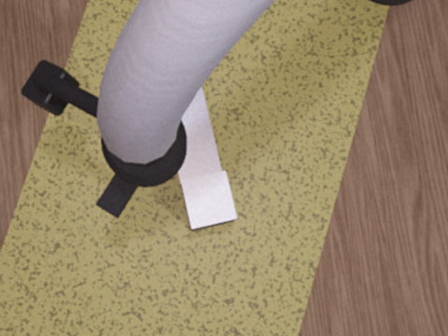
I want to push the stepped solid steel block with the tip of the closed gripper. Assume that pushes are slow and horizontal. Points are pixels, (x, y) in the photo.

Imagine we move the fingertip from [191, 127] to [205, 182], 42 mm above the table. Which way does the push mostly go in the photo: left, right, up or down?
down

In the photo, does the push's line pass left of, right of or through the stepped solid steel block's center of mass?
Through it

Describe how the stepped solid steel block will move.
It slides along with almost no turn.
